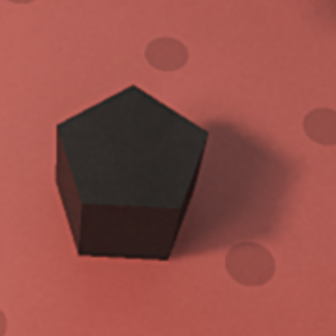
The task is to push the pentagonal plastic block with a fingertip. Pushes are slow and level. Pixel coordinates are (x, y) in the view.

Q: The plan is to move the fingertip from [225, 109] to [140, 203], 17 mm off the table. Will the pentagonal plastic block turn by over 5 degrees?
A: Yes
